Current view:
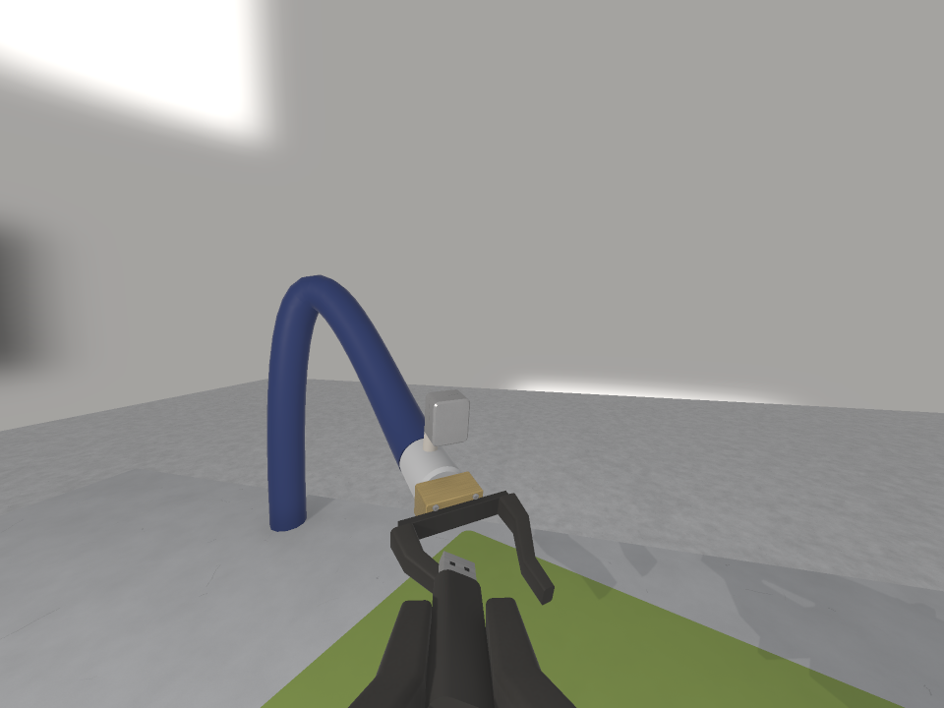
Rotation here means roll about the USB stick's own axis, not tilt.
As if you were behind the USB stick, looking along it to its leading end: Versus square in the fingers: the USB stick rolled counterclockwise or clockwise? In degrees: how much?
clockwise, 24 degrees
